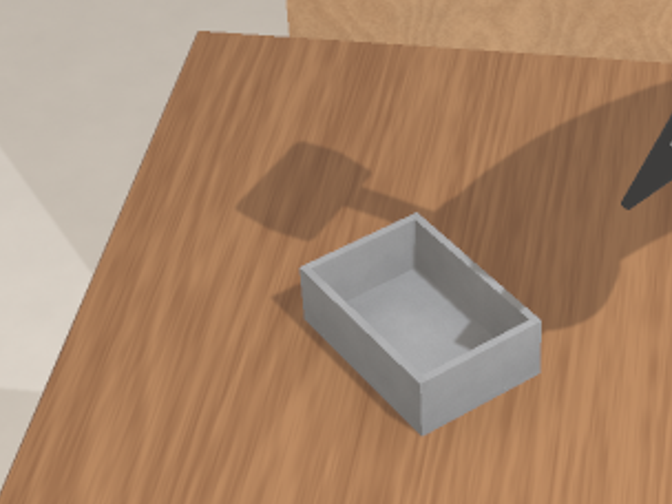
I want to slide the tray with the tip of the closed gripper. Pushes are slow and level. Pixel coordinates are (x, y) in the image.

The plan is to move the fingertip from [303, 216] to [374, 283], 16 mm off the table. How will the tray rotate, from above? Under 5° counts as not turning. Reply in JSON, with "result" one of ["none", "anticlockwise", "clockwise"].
{"result": "none"}
